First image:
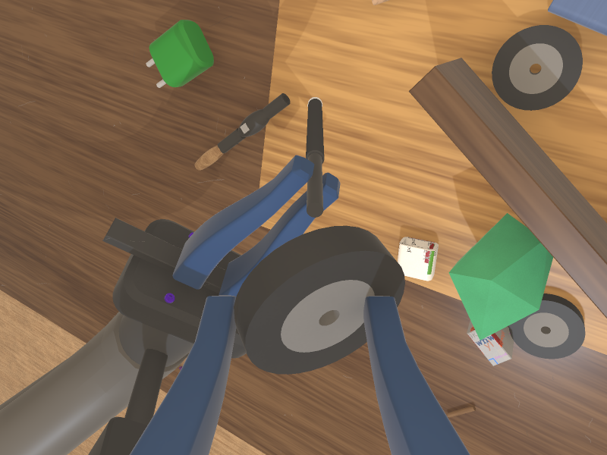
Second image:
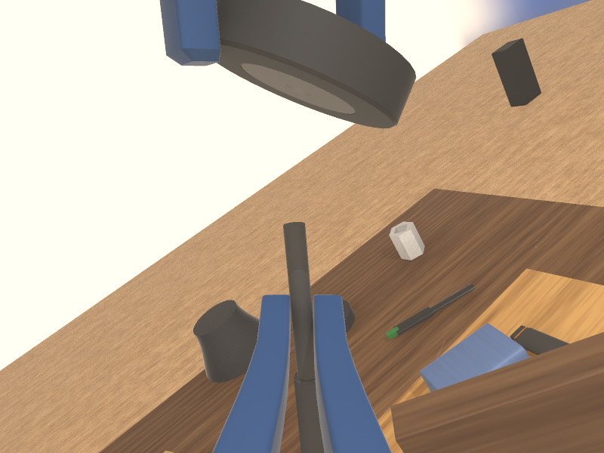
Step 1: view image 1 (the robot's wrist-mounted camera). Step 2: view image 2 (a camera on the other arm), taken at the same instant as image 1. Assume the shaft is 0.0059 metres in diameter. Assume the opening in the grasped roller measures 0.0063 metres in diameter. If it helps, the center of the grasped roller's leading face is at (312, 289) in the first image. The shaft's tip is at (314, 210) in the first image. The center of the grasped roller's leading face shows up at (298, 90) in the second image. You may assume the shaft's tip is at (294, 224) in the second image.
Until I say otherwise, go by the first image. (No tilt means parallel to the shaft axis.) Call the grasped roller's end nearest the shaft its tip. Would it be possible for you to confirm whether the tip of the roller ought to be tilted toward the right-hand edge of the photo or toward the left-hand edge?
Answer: It ought to be tilted toward the right-hand edge.
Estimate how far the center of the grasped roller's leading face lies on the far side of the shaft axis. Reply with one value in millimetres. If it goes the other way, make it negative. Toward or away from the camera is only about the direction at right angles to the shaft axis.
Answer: +7.8
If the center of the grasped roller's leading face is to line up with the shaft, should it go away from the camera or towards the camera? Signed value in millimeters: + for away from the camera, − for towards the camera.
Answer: -7.8
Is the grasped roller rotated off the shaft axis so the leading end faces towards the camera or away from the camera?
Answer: towards
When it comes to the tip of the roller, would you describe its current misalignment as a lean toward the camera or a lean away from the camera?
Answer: Toward
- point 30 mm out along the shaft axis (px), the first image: (314, 260)
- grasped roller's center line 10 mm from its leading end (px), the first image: (327, 315)
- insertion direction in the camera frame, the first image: [0.02, -0.52, 0.85]
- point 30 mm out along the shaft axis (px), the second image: (283, 107)
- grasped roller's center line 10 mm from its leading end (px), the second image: (314, 48)
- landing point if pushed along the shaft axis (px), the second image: (309, 229)
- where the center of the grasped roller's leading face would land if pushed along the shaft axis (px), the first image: (313, 229)
